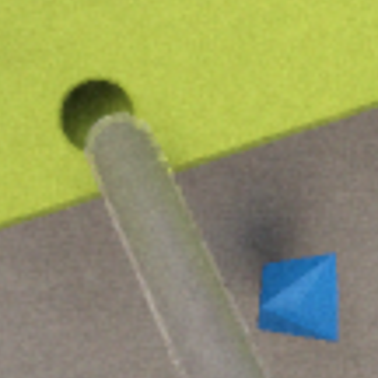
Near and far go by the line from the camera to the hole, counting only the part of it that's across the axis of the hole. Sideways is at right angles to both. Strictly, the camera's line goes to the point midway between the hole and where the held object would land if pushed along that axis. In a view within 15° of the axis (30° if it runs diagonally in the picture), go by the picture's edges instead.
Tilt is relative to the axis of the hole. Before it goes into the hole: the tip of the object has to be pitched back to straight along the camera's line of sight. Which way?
Away from the lens
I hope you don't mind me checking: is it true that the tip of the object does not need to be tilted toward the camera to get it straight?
Yes
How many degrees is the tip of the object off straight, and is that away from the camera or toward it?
14°, toward the camera
